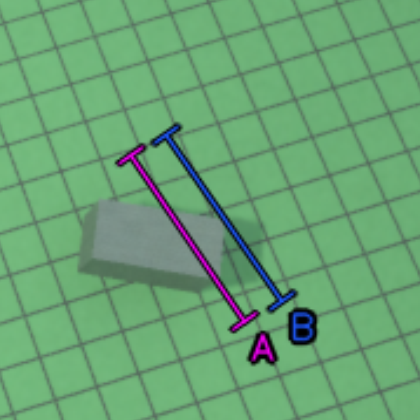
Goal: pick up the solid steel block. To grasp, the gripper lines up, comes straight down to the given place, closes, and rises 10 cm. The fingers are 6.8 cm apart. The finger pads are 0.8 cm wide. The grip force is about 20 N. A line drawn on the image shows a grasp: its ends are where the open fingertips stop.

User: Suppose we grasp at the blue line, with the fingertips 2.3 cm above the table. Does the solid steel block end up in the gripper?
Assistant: No
